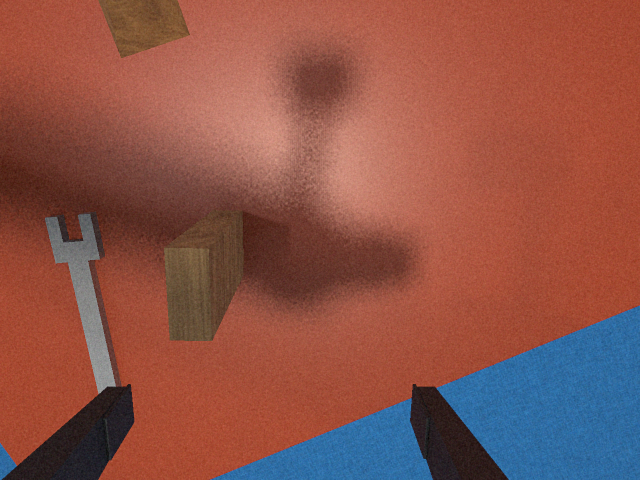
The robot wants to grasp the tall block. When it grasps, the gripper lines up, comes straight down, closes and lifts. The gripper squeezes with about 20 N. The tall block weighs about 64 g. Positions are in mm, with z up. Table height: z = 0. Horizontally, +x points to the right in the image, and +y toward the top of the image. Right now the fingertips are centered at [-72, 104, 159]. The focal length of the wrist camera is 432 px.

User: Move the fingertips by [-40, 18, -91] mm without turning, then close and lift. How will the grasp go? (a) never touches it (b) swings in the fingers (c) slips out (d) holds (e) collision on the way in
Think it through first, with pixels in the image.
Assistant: Open fingertips: [122, 281] and [307, 282]
Their height above the table: 68 mm
Way in: clear.
The fingers overlap it by 39 mm from their tips.
Width at the pads: 21 mm
Once gripped, the pads press on it head-on.
Weight: about 64 g
Center of mass: [212, 264], 6 mm horizontally from the middle of where it's gripped
The pads can hold that.
Answer: d

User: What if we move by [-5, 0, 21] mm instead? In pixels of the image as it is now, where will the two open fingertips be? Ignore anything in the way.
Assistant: [92, 440] and [409, 439]

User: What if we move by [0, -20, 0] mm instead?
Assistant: [138, 449] and [408, 447]
